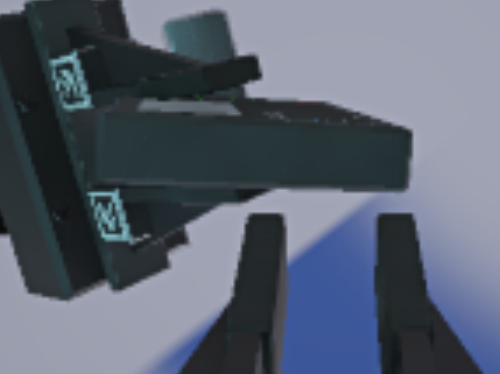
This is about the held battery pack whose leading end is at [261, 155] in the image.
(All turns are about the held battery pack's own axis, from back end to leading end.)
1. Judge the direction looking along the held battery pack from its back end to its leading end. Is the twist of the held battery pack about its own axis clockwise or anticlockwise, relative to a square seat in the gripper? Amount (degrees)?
18° anticlockwise
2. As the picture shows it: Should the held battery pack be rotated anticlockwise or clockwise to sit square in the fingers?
Anticlockwise
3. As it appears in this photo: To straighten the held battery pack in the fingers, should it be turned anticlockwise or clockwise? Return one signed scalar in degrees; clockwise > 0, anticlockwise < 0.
-18
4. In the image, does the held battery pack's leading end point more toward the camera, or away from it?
Toward
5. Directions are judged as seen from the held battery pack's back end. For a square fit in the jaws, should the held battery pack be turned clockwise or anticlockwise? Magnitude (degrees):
18° clockwise
